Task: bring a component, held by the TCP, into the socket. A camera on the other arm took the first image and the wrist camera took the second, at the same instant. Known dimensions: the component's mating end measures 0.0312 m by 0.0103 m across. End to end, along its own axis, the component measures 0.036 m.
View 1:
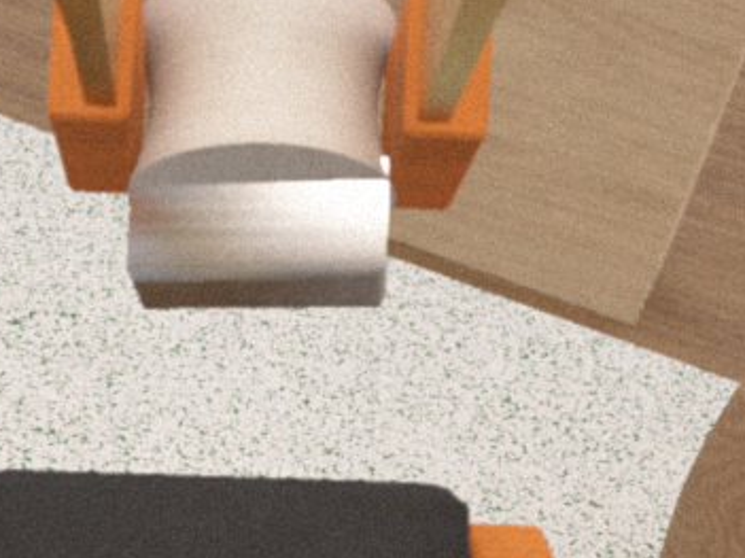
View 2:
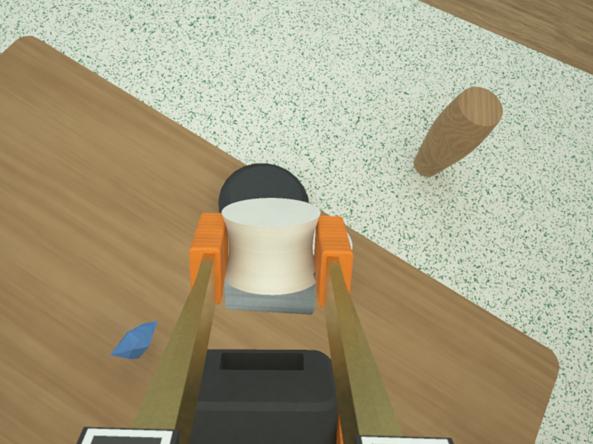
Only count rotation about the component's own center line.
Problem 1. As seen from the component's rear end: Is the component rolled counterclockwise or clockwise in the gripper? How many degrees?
clockwise, 6 deg
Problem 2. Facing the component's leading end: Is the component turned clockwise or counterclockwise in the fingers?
counterclockwise
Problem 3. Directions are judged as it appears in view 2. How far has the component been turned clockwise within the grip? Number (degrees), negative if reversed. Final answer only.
6
